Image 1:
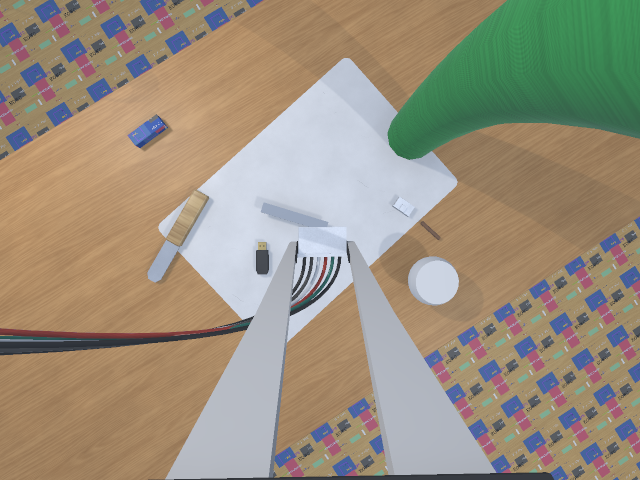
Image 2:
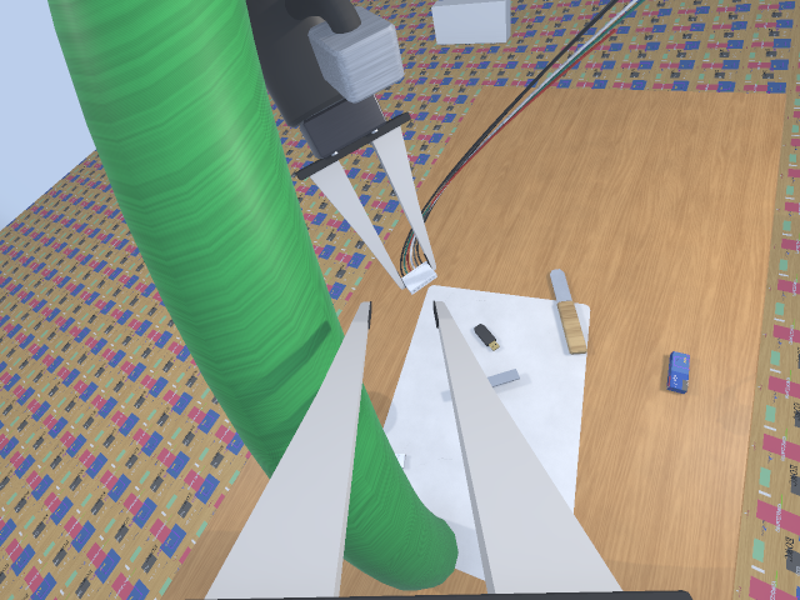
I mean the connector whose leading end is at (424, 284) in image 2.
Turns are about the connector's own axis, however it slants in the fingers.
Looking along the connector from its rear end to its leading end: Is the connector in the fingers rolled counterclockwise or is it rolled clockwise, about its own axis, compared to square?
clockwise
